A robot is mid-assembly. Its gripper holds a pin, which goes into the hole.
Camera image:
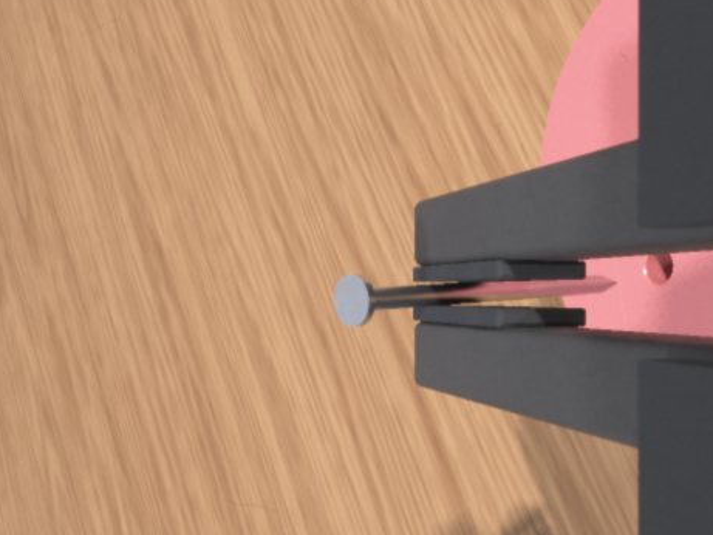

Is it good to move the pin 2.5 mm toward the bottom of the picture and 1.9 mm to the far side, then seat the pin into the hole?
Not yet. That move goes the wrong way. Tilt the pin's tail end 2° toward the top of the picture and 5° to the far side, pivoting on its tip. Move the pin 2.5 mm toward the top of the picture and 1.9 mm to the far side. Then guide it straight in.
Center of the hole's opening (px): (658, 266)
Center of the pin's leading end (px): (616, 283)
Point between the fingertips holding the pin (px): (448, 293)
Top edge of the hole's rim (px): (658, 248)
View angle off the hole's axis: 40°
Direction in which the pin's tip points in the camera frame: [0.69, -0.05, 0.72]
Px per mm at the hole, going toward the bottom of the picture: 6.7
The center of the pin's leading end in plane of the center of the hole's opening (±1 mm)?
No
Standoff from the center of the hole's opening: 11.3 mm
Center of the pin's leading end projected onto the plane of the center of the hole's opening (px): (667, 283)
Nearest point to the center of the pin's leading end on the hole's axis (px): (606, 265)
